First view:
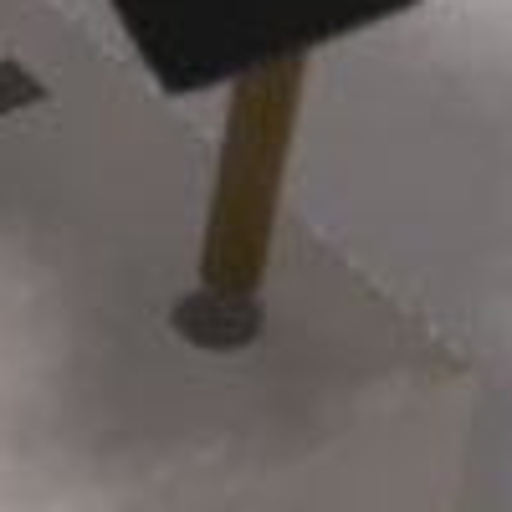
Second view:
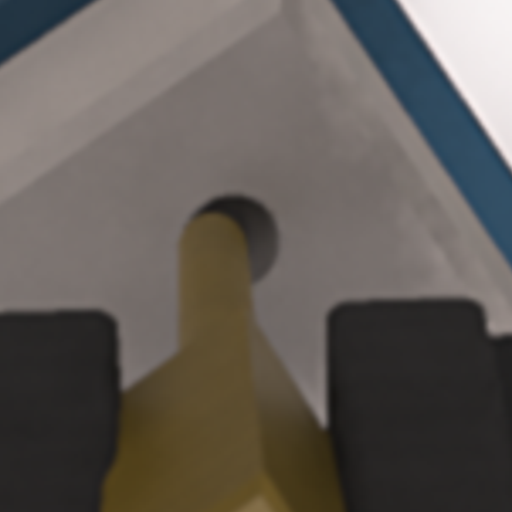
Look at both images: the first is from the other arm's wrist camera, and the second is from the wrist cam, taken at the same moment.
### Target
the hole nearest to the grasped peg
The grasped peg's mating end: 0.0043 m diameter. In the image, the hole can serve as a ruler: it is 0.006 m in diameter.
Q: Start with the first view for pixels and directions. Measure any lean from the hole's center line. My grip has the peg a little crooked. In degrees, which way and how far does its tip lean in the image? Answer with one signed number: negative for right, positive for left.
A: 7°
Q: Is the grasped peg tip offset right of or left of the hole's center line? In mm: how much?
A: right, 0.5 mm
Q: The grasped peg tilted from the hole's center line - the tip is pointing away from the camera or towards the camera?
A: towards
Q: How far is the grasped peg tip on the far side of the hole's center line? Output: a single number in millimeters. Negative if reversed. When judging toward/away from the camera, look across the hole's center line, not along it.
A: 1.5
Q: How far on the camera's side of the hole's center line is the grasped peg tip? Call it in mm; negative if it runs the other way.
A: -1.5
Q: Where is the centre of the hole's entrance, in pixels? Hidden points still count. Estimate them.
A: (220, 315)
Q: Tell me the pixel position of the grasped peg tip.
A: (229, 278)
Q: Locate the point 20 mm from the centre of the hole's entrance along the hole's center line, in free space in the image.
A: (228, 65)
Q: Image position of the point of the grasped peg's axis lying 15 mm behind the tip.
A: (267, 88)
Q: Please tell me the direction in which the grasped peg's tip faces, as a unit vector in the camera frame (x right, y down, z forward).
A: [-0.12, 0.80, 0.59]
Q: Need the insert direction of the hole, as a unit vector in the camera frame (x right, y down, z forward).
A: [0.01, 0.78, 0.62]
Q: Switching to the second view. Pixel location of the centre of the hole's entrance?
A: (233, 244)
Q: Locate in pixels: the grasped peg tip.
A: (212, 248)
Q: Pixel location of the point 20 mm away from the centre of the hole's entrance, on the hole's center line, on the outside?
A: (260, 397)
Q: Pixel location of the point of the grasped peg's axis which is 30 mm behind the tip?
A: (223, 422)
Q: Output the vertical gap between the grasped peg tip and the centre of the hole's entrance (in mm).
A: 1.9 mm
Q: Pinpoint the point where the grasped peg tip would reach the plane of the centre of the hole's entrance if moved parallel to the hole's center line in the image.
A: (210, 235)
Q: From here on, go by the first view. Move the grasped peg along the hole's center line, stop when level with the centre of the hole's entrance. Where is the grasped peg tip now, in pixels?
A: (228, 300)
